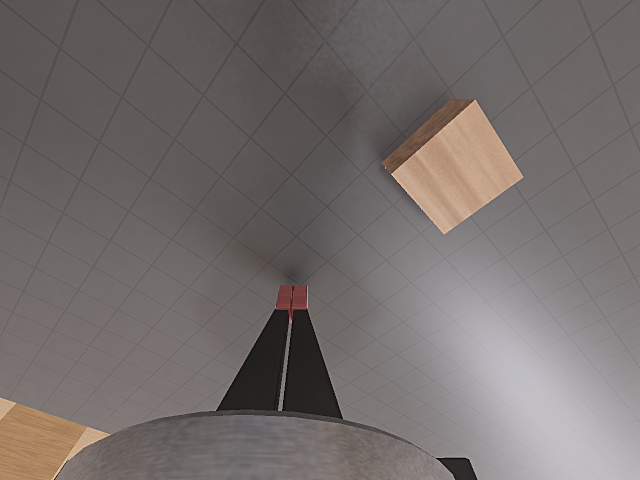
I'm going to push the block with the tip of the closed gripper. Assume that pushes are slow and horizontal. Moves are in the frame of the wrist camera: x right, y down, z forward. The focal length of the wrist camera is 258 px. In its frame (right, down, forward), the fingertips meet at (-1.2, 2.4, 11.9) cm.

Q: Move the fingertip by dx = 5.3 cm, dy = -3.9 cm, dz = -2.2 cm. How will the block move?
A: It slides, and turns counterclockwise by about 20° (seen from above).

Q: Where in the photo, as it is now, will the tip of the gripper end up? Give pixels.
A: (429, 200)

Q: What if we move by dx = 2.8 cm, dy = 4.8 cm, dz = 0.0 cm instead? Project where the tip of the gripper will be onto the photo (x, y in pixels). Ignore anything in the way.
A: (354, 397)
